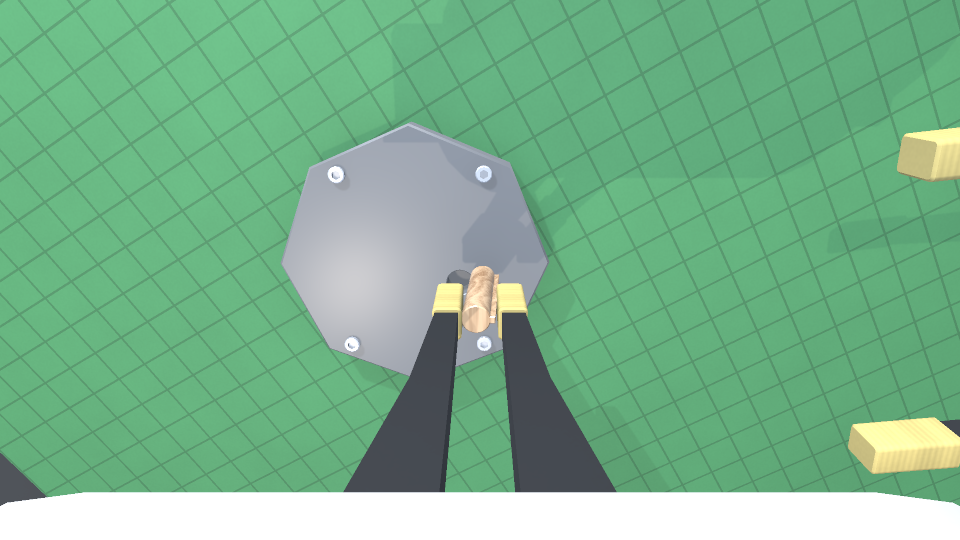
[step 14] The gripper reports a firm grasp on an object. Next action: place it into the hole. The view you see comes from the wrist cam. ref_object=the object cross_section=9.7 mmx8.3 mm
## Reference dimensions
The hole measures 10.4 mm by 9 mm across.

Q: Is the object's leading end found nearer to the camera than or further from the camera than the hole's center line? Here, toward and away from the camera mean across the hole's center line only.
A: Nearer

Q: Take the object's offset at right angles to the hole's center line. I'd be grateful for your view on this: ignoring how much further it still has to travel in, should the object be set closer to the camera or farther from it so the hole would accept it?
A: farther

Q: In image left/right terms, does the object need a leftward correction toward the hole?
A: Yes

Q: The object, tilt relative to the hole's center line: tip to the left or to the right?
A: Right

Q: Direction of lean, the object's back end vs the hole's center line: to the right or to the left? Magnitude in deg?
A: 3 degrees left

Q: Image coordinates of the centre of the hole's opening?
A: (459, 282)

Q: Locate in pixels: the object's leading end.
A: (482, 277)

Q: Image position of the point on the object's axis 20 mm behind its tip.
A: (479, 299)

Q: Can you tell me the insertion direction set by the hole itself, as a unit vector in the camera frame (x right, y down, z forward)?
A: [0.00, -0.33, 0.95]

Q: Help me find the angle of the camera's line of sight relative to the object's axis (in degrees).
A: 20

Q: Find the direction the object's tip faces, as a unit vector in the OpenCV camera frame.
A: [0.06, -0.33, 0.94]

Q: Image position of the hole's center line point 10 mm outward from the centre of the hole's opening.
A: (458, 293)

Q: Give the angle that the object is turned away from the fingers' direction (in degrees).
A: 3

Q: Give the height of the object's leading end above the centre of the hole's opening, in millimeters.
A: 3.1

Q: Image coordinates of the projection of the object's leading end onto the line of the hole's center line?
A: (459, 285)
